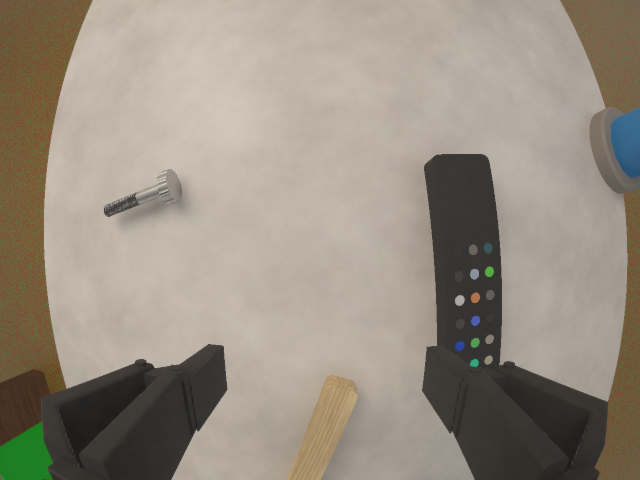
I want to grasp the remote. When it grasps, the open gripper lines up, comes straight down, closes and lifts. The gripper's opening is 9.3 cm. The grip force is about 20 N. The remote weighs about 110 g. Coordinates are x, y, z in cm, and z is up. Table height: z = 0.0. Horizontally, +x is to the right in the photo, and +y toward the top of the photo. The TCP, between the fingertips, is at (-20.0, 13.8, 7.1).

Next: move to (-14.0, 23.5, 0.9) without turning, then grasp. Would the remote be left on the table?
Yes.

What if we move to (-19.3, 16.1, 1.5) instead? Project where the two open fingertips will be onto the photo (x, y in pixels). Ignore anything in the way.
(262, 301) and (409, 301)

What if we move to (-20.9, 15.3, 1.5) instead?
(239, 311) and (384, 313)

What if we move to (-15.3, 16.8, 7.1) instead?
(327, 311) and (513, 302)

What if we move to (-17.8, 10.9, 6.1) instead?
(277, 413) and (451, 405)

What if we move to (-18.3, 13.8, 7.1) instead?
(261, 371) and (457, 365)

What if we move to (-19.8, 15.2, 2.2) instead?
(253, 317) and (404, 317)

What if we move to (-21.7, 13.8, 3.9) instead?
(215, 344) and (377, 349)
